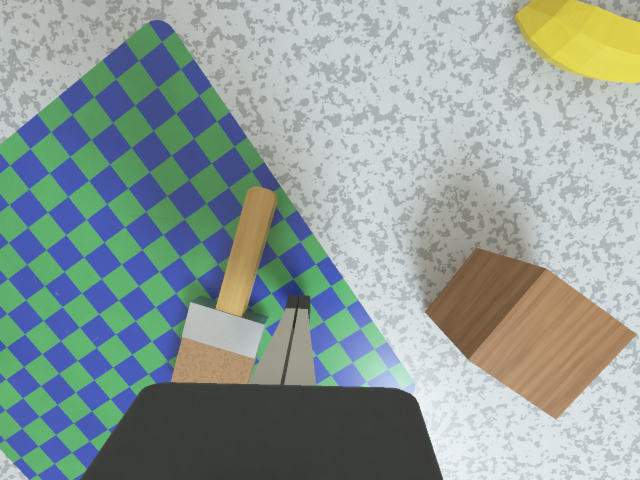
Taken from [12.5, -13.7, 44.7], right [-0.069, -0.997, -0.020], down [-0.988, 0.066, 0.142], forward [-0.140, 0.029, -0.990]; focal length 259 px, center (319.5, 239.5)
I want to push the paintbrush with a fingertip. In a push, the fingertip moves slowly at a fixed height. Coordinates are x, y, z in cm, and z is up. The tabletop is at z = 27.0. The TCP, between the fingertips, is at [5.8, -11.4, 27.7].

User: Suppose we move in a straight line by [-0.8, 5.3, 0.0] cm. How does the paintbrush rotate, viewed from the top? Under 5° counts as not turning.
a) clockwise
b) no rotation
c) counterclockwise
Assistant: b

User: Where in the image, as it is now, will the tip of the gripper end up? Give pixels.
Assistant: [224, 318]

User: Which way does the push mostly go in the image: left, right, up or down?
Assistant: left
